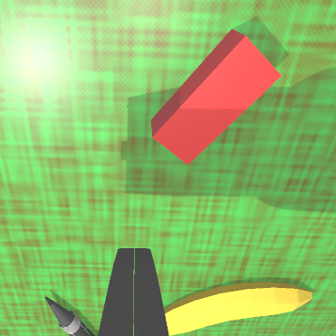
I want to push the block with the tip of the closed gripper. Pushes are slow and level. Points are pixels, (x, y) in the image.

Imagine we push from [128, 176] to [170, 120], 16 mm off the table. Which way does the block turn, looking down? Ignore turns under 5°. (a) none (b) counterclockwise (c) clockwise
c
